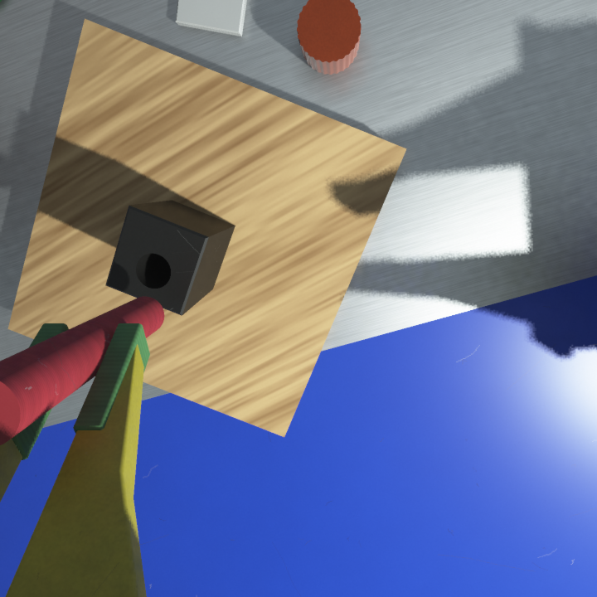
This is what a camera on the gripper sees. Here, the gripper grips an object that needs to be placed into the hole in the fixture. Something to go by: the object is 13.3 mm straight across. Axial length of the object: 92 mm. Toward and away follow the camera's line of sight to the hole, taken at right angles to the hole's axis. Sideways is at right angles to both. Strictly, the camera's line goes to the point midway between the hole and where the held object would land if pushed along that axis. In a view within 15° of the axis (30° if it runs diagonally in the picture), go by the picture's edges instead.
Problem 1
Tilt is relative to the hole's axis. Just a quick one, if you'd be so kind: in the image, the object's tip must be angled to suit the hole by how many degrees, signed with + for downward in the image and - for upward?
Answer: -2°

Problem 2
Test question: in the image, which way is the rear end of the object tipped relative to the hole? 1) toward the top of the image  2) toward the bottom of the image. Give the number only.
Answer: 1

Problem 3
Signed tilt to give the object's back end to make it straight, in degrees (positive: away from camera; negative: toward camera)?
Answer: +6°

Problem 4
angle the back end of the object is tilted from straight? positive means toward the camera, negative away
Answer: +6°

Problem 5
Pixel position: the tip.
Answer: [145, 315]

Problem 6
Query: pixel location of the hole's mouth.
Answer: [153, 271]

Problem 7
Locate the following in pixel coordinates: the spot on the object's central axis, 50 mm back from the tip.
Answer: [84, 351]

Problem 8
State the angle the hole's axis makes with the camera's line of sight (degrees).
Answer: 23°

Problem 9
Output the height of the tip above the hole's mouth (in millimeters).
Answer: 16.5 mm

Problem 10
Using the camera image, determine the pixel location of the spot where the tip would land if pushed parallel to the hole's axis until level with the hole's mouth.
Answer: [161, 303]
